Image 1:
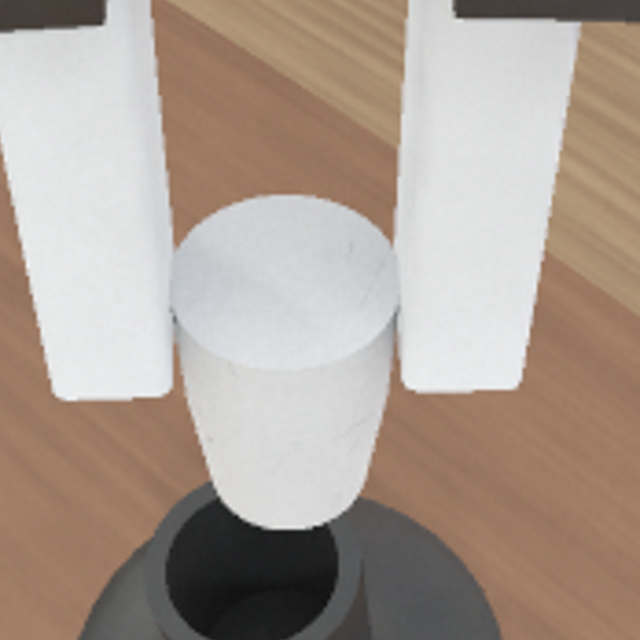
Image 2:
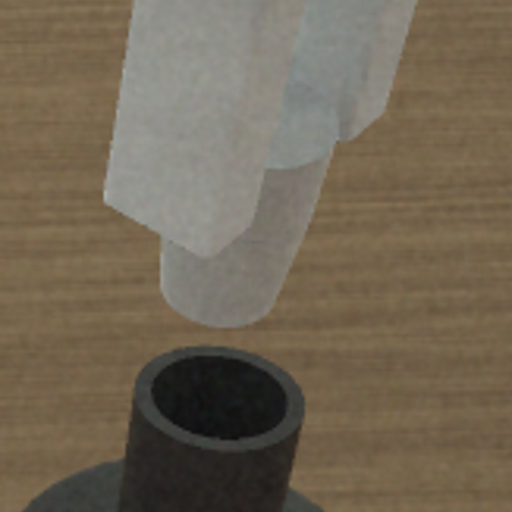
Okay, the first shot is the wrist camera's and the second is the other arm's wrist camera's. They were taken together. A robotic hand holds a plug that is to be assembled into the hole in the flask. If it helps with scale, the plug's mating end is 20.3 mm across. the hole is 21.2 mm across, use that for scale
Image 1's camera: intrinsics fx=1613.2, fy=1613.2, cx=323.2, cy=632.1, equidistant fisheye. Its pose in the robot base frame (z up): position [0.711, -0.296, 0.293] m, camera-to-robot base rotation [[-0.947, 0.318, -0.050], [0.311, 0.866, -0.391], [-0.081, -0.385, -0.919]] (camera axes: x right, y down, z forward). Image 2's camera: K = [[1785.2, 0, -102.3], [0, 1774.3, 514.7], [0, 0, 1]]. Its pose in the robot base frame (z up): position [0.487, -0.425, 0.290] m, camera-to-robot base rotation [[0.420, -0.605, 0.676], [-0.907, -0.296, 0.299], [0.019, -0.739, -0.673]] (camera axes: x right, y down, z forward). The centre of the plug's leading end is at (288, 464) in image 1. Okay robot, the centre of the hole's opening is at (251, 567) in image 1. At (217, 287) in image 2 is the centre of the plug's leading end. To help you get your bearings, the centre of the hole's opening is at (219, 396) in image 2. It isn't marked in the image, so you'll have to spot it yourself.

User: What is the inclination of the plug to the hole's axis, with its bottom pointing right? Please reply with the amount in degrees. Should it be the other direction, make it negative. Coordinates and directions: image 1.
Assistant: -6
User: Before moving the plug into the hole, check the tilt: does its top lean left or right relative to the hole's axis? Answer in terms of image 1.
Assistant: Right
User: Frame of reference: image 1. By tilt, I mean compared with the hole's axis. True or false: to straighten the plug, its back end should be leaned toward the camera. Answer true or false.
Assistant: true
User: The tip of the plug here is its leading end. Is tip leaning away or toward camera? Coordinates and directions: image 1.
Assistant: toward
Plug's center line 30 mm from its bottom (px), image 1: (284, 280)
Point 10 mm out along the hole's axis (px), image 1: (241, 530)
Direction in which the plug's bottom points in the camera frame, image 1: [-0.01, 0.48, 0.88]
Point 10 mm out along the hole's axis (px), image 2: (228, 345)
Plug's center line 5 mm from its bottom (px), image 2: (223, 261)
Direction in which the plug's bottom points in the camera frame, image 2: [-0.03, 0.64, 0.76]
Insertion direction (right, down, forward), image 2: [-0.02, 0.74, 0.67]
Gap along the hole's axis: 24.3 mm
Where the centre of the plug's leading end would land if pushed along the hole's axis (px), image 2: (195, 417)
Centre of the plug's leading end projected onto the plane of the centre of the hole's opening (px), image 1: (309, 561)
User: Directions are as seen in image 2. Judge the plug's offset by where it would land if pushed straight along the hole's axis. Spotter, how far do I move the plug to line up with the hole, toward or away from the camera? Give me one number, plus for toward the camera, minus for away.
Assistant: -6.3 mm
